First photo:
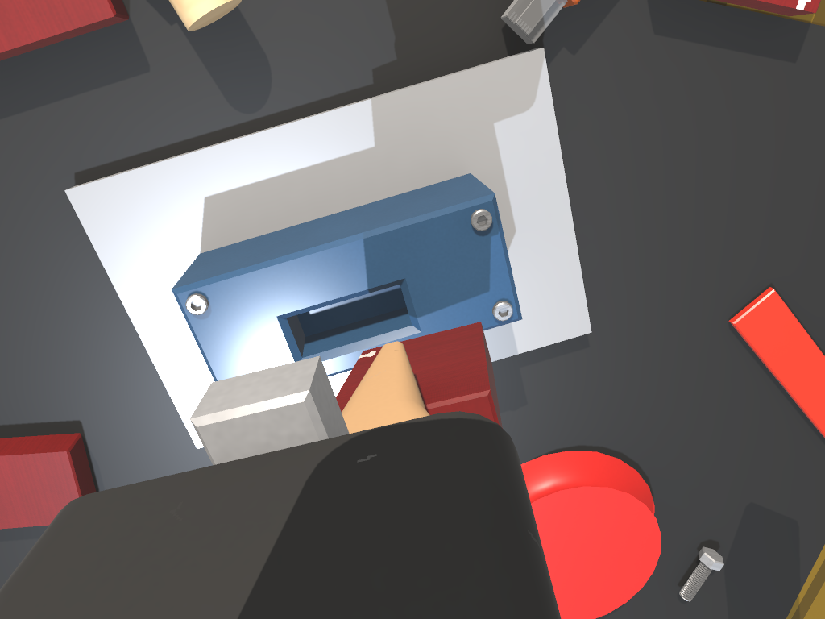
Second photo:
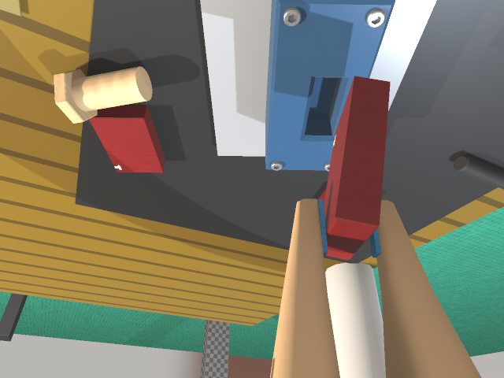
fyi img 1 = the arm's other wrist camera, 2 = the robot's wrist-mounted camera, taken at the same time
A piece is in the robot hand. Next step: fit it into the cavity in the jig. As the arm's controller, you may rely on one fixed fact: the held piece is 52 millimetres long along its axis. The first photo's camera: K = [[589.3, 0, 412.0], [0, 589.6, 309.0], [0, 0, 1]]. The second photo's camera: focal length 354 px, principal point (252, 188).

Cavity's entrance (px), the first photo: (350, 324)
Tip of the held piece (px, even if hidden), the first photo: (427, 356)
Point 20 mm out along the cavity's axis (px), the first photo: (350, 355)
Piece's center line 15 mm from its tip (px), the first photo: (423, 374)
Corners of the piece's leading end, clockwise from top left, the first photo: (366, 351), (479, 324), (488, 360), (377, 387)
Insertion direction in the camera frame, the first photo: [-0.10, -0.37, 0.92]
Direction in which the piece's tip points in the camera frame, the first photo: [0.08, -0.21, 0.97]
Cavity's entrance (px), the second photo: (325, 112)
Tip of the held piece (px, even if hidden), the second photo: (359, 109)
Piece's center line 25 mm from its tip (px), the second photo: (352, 167)
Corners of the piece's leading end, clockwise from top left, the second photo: (356, 76), (387, 81), (362, 135), (337, 131)
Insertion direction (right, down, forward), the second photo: [0.01, -0.83, 0.56]
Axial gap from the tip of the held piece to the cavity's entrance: 17.8 mm
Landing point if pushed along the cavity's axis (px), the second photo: (352, 77)
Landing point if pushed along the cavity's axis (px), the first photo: (419, 328)
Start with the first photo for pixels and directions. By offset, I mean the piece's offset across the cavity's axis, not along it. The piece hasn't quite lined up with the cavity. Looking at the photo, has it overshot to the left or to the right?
It has overshot to the right.
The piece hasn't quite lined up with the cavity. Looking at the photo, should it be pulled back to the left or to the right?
It should be pulled back to the left.
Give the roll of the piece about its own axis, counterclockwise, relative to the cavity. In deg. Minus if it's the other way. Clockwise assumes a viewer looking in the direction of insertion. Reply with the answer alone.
0
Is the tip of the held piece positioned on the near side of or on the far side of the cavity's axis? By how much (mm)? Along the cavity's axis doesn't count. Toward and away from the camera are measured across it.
4.7 mm to the far side
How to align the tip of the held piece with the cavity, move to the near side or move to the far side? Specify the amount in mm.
4.7 mm to the near side
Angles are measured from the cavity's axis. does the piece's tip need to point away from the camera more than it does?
no
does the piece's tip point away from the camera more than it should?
yes
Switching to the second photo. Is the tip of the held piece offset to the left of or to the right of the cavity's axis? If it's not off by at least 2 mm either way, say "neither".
Right
